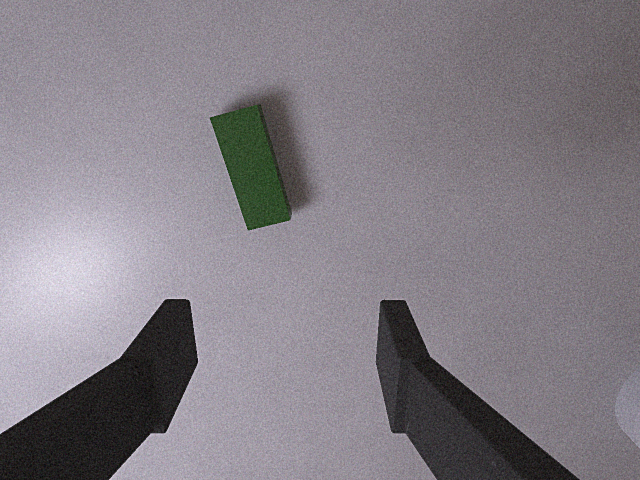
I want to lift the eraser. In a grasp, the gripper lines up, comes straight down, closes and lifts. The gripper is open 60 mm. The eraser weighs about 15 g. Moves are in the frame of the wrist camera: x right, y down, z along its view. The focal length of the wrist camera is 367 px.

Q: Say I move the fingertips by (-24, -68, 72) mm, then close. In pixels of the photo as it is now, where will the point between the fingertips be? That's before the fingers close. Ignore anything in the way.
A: (252, 168)

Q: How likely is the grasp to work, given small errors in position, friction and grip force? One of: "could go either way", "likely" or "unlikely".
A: likely

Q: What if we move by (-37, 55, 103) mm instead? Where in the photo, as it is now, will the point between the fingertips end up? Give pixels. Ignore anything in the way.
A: (240, 380)

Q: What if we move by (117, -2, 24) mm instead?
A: (588, 312)

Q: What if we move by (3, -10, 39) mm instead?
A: (302, 287)

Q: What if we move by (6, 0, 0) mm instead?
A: (304, 332)
